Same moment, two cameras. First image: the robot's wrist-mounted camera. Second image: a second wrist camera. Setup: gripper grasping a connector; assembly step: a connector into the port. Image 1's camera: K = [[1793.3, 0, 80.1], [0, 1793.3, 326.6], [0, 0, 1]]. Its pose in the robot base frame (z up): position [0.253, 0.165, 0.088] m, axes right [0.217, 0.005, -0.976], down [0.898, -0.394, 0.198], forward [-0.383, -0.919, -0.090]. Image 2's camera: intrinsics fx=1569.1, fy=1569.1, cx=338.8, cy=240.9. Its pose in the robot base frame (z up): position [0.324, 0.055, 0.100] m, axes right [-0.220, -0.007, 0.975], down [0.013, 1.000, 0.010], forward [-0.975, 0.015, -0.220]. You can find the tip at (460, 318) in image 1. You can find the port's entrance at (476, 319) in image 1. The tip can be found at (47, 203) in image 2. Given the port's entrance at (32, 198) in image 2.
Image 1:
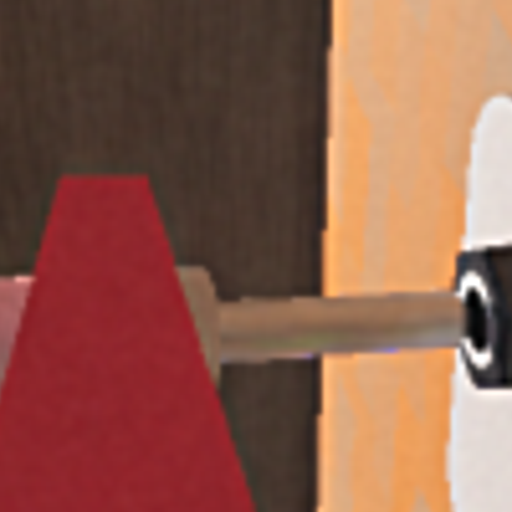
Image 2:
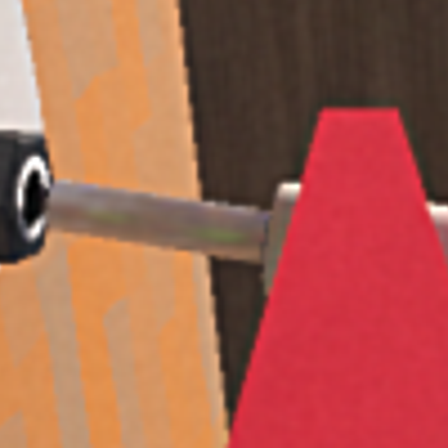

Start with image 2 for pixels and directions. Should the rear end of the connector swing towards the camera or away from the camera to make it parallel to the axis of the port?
Towards

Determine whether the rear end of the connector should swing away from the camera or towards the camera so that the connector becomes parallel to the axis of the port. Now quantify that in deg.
Towards, 2 degrees
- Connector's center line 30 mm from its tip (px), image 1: (24, 343)

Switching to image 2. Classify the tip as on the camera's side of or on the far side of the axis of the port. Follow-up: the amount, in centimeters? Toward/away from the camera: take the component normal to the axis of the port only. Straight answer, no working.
Far side, 0.01 cm
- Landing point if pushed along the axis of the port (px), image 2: (32, 202)
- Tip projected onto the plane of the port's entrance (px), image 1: (477, 316)
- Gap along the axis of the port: 0.12 cm
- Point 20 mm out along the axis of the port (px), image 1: (189, 354)
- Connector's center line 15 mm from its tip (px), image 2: (237, 233)
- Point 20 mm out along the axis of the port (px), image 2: (287, 219)
